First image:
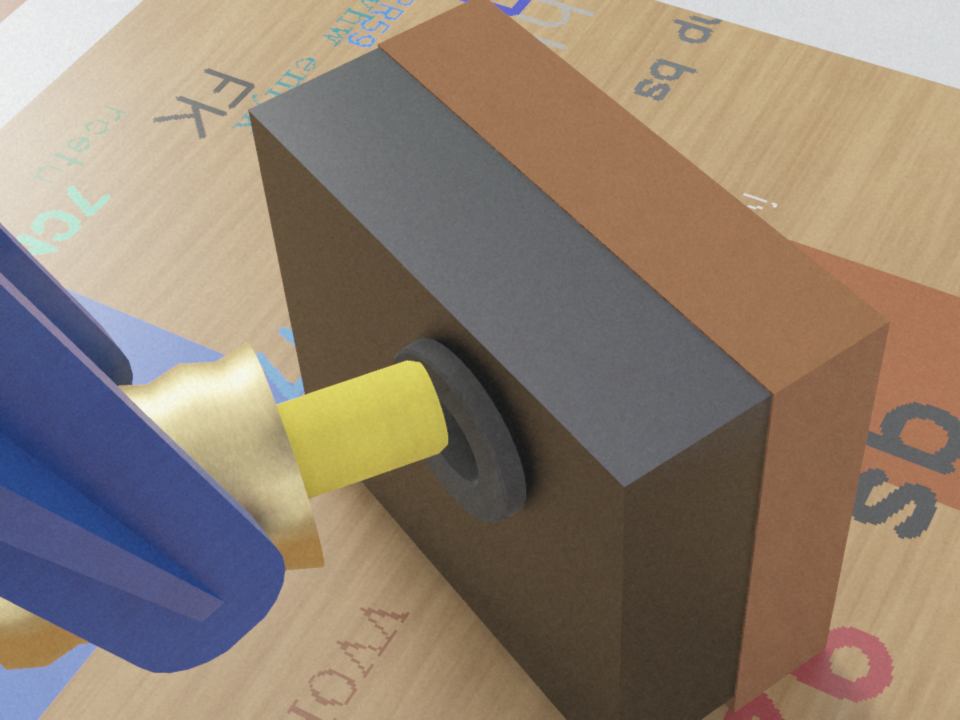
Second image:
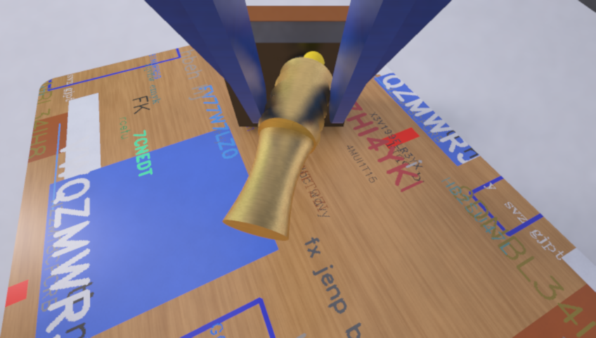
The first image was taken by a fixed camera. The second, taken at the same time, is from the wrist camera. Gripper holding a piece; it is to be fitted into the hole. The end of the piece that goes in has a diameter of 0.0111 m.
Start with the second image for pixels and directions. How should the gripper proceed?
Tilt the piece's tail end 14 degrees right, pivoting on its tip. Move the piece 5.8 mm left and 13.7 mm farther from the camera. Then guide it straight in.
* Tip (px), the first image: (432, 403)
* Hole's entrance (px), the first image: (445, 438)
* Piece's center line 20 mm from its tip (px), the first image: (264, 461)
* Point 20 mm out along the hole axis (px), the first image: (307, 519)
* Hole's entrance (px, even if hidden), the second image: (304, 78)
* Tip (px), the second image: (314, 60)
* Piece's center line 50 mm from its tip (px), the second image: (288, 134)
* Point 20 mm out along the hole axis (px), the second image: (304, 102)
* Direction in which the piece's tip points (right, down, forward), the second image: [0.24, -0.83, 0.49]
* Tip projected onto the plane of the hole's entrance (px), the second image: (313, 55)
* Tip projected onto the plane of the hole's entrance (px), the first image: (461, 387)

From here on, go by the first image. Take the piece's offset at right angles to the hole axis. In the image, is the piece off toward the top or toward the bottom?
Top

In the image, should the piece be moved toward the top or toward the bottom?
Bottom
